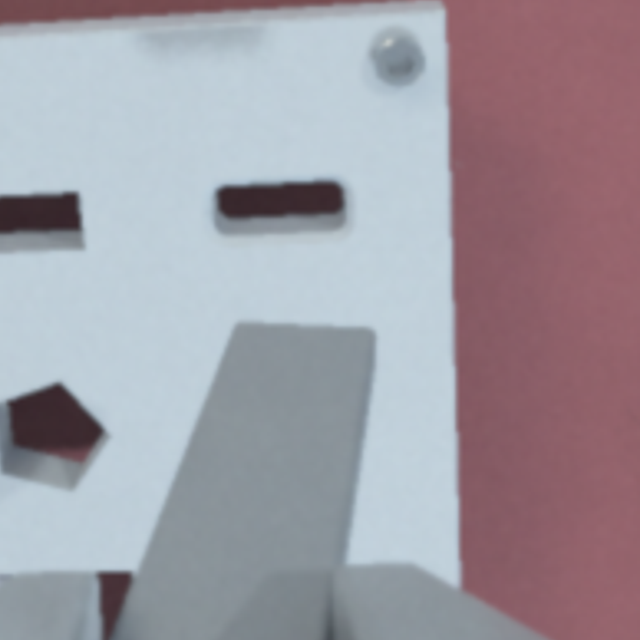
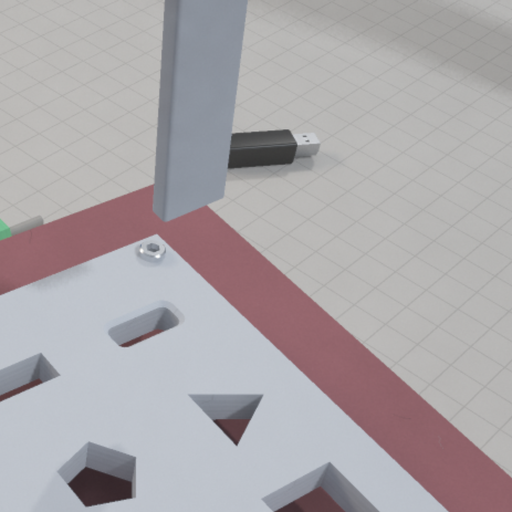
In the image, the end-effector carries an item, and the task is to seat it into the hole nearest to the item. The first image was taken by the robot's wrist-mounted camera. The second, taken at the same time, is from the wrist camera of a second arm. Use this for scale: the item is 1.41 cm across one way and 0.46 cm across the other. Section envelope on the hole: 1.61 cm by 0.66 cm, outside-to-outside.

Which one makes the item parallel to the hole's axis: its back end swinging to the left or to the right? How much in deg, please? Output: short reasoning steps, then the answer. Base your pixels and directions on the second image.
Tip at (188, 203)
30 mm back along its center line: (200, 68)
If it were straight, that would be at (213, 63)
The difference has a component of 12.0 px to the left
At about 5.89 px/mm, that's 12.0 / 5.89 = 2.0 mm
Its back end leans asin(2.0 / 30) = 4° that way, so its tip points to the right
Final answer: 4 deg right

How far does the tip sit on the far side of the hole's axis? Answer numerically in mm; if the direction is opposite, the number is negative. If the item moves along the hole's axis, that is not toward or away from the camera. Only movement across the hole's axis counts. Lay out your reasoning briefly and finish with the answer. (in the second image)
The second image: tip at (188, 203), hole at (144, 323)
The first image: tip at (304, 345), hole at (278, 211)
Let g be the gap along the axis, d the offset away from the second image's camera, and s the offset to the right in the second image
s ≈ 4.7 mm
In the second image it looks 23.9 mm out along the axis: 0.73 g + 0.69 d - 0.01 s = 23.9
In the first image it looks 12.9 mm out along the axis: 0.31 g - 0.78 d + 0.54 s = 12.9
Solving: g = 33.0 mm, d = -0.2 mm
Final answer: -0.2

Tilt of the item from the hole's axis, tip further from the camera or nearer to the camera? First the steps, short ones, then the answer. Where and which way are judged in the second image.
Tip at (188, 203)
30 mm back along its center line: (200, 68)
If it were straight, that would be at (213, 63)
The difference has a component of 6.6 px nearer to the camera
At about 3.12 px/mm, that's 6.6 / 3.12 = 2.1 mm
Its back end leans asin(2.1 / 30) = 4° that way, so its tip points further from the camera
Final answer: Further

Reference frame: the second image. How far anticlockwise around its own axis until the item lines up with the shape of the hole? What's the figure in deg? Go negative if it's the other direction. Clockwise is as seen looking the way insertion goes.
+3
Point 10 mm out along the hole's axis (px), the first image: (276, 238)
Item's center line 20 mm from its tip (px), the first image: (279, 440)
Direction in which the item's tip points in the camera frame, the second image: [0.01, 0.63, 0.78]
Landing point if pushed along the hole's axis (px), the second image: (166, 327)
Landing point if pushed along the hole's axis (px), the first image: (307, 236)
